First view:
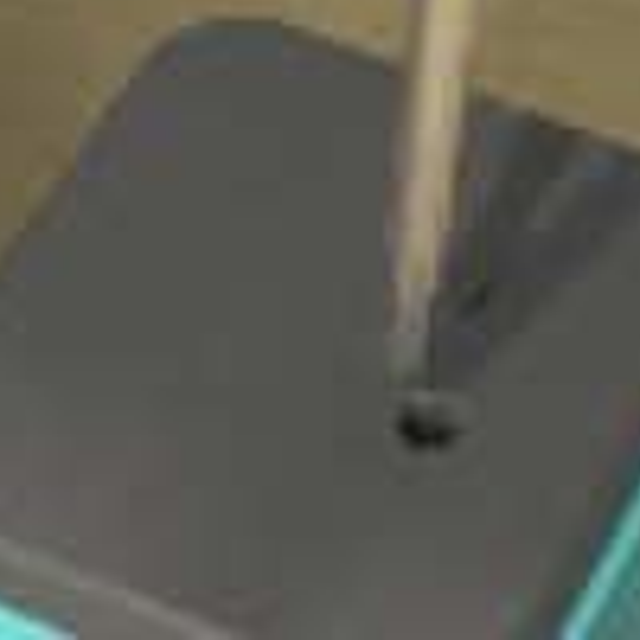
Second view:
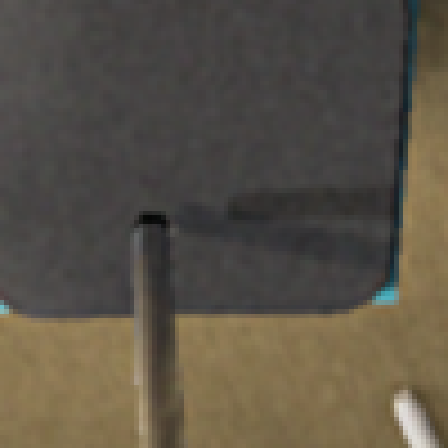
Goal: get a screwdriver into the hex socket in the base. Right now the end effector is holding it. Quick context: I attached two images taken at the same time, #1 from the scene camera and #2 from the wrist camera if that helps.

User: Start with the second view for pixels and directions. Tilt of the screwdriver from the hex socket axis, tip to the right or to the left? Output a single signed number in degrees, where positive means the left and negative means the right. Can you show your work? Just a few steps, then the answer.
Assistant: Tip at (150, 236)
30 mm back along its center line: (157, 347)
If it were straight, that would be at (137, 336)
The difference has a component of 21.3 px to the right
At about 7.11 px/mm, that's 21.3 / 7.11 = 3.0 mm
Its back end leans asin(3.0 / 30) = 6° that way, so its tip points to the left
Answer: +6
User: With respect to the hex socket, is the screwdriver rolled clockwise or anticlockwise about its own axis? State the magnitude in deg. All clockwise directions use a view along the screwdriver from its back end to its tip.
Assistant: 0 degrees
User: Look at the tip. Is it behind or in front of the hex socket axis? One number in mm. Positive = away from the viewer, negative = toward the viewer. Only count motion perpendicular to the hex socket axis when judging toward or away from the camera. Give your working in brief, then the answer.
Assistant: The second view: tip at (150, 236), hex socket at (154, 227)
The first view: tip at (402, 352), hex socket at (430, 420)
Let g be the gap along the axis, d the offset away from the second view's camera, and s the offset to the right in the second view
s ≈ -0.5 mm
In the second view it looks 1.4 mm out along the axis: 0.47 g + 0.88 d = 1.4
In the first view it looks 6.1 mm out along the axis: 0.64 g - 0.45 d + 0.62 s = 6.1
Solving: g = 8.1 mm, d = -2.7 mm
Answer: -2.7
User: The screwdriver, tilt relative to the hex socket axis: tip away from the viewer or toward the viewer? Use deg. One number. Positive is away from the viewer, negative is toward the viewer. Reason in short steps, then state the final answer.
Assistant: If it were straight, the screwdriver would be seen about 28° from end-on
It's seen about 32° from end-on
Its back end leans 32 - 28 = 4° away from the viewer, so its tip points toward the viewer
Answer: -4
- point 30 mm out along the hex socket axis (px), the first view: (425, 199)
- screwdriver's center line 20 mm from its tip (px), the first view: (421, 196)
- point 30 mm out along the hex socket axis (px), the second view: (142, 322)
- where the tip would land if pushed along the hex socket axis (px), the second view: (153, 213)
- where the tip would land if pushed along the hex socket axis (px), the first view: (404, 410)
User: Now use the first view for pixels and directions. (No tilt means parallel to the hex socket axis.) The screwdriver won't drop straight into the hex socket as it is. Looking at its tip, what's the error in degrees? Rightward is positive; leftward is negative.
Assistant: -6°
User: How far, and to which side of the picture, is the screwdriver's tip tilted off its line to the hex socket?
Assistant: 6° to the left
